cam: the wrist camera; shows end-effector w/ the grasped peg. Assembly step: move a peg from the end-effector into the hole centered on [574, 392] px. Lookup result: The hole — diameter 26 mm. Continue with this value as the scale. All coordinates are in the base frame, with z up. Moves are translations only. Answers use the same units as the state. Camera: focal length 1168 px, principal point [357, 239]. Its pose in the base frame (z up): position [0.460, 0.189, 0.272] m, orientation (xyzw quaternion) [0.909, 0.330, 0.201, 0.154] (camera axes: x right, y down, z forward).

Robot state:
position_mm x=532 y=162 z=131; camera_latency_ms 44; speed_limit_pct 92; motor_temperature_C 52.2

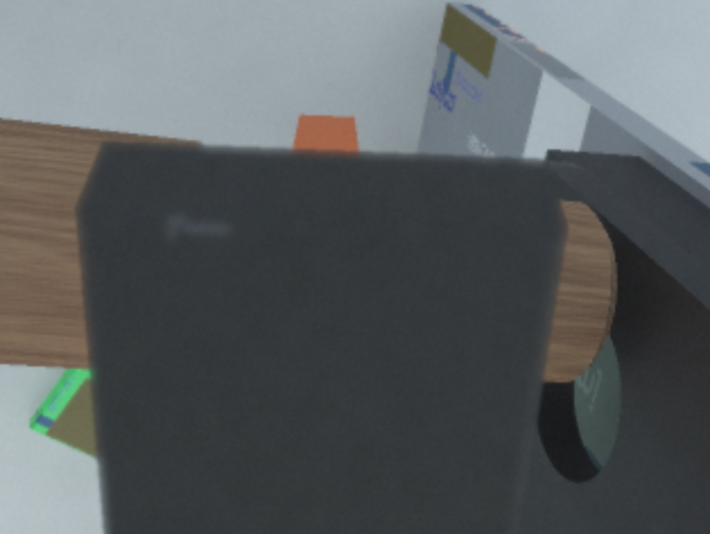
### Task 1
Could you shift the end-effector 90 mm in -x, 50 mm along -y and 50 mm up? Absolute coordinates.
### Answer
x=442 y=112 z=181
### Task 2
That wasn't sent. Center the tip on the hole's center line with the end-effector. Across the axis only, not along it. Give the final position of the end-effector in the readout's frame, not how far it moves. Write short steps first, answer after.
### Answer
Now at x=532 y=162 z=131
Move by x=8 y=-13 z=2
x: 532 + 8 = 540
y: 162 - 13 = 149
z: 131 + 2 = 133
Answer: x=540 y=149 z=133
